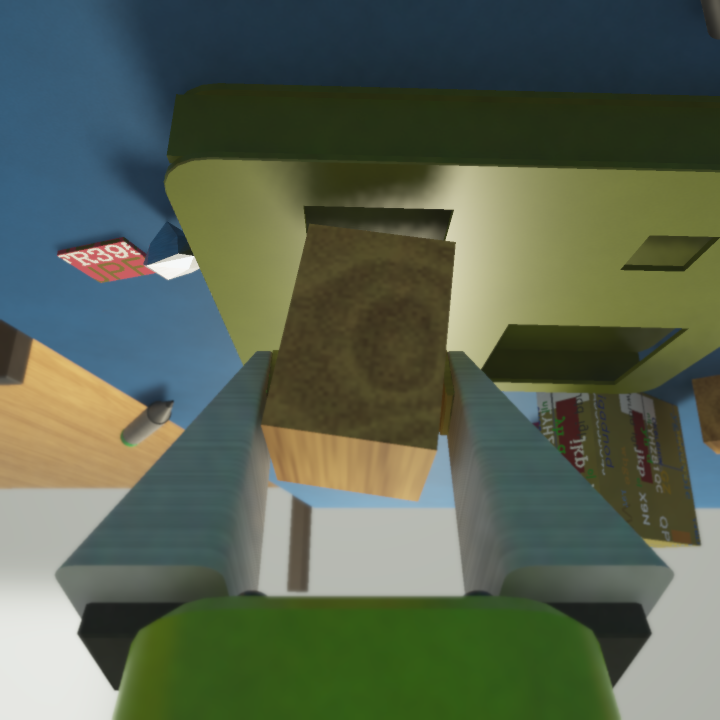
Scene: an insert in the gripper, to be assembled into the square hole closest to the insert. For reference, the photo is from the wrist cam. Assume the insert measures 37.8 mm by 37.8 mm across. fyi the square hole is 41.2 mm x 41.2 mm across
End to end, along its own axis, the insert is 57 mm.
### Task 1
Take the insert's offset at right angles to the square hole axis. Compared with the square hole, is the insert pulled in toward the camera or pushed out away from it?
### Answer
Pulled in
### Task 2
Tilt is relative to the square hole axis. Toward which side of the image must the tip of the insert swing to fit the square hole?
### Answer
Left
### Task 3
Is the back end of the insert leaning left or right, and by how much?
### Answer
Left, 7.1°
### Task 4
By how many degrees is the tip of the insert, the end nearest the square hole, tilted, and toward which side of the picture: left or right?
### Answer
7.1° to the right
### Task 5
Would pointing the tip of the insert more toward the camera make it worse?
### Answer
No
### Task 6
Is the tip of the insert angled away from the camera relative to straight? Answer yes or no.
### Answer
yes
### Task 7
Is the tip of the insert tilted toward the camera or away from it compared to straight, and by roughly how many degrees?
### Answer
Away from the camera, 8.7°
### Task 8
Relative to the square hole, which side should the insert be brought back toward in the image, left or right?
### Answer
Left
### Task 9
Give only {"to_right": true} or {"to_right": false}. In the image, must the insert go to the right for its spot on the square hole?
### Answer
{"to_right": false}
